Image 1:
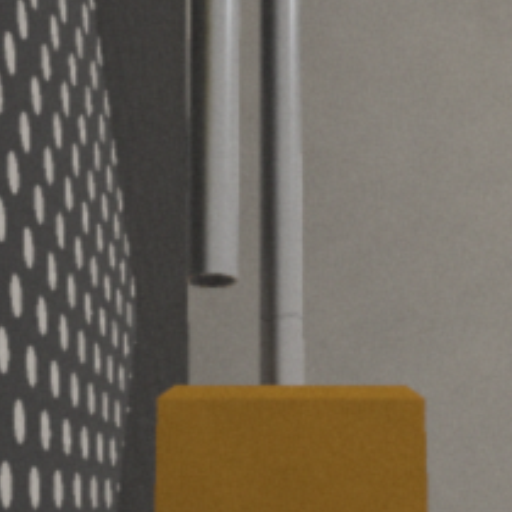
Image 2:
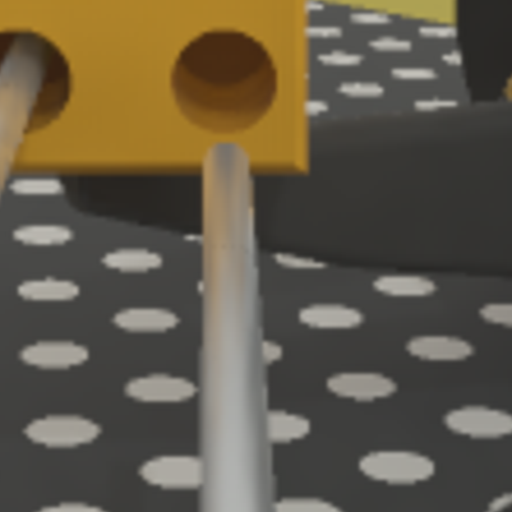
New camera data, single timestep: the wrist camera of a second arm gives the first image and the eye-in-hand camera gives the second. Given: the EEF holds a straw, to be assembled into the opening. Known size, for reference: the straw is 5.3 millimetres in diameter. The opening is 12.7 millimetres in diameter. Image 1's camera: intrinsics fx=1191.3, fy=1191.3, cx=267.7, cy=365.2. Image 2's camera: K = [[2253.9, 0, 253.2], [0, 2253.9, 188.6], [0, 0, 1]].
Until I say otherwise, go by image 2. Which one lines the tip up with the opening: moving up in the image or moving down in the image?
up

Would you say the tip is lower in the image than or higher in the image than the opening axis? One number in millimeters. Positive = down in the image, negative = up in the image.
7
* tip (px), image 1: [211, 280]
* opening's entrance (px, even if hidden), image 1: [284, 402]
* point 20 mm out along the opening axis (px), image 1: [283, 209]
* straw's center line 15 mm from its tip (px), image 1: [213, 141]
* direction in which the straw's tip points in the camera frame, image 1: [0.00, 0.98, -0.22]
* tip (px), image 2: [226, 164]
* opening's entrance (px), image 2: [224, 81]
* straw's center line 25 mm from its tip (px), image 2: [228, 219]
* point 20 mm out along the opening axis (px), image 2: [225, 116]
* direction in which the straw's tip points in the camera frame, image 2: [-0.02, -0.24, 0.97]
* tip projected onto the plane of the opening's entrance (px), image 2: [225, 140]
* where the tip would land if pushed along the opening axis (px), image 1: [210, 402]

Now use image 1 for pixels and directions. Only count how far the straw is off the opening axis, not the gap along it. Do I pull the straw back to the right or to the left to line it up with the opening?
right

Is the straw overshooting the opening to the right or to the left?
left
